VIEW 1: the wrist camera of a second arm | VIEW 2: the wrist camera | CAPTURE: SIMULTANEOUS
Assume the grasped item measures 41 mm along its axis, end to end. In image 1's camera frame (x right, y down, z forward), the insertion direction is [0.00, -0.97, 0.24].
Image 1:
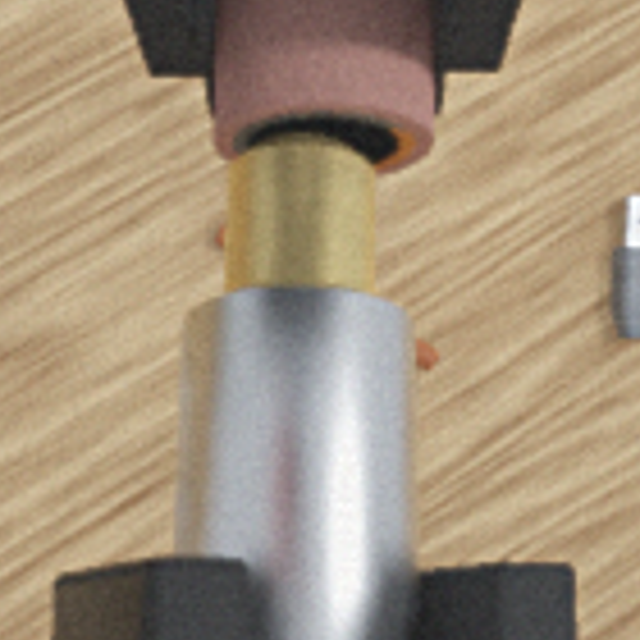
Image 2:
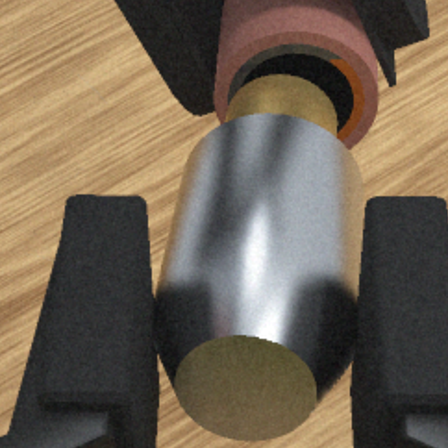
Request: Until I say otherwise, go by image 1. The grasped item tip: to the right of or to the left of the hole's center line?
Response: Left
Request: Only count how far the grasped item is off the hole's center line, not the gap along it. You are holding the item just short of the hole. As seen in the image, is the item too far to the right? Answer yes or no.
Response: No
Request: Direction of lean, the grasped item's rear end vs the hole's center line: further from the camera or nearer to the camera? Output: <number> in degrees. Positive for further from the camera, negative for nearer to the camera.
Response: -6
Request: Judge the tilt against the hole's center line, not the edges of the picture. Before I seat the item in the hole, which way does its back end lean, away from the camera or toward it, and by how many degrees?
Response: Toward the camera, by 6 degrees.
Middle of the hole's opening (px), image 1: [323, 144]
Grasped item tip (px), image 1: [301, 157]
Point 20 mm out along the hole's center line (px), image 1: [324, 403]
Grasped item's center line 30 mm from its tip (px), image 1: [295, 543]
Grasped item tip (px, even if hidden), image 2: [282, 114]
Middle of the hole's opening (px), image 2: [296, 101]
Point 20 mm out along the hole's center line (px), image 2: [292, 230]
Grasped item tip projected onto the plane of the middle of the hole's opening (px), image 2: [282, 110]
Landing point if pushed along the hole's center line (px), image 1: [301, 147]
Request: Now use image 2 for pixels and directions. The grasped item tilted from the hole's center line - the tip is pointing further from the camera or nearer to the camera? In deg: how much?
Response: Further, 5 degrees
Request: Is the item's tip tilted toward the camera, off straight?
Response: No.
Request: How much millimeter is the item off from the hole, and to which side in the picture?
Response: 1.3 mm to the left
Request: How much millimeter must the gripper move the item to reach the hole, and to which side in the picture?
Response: 1.3 mm to the right
